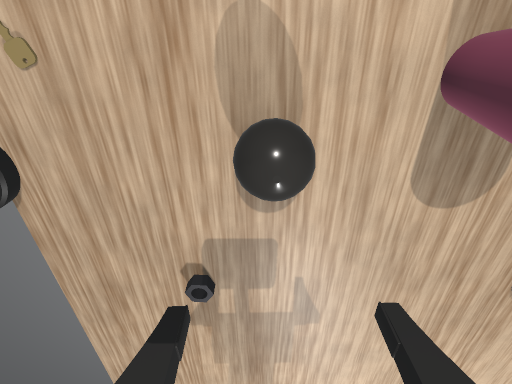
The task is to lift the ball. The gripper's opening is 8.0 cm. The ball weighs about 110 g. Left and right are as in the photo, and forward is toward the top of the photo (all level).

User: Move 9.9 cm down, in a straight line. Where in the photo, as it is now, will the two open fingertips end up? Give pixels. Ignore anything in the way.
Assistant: (216, 194) and (324, 192)

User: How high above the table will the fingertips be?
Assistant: 7.6 cm

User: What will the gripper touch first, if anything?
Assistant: Nothing

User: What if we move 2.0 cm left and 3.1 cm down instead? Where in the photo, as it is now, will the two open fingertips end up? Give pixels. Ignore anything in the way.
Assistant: (163, 259) and (315, 257)
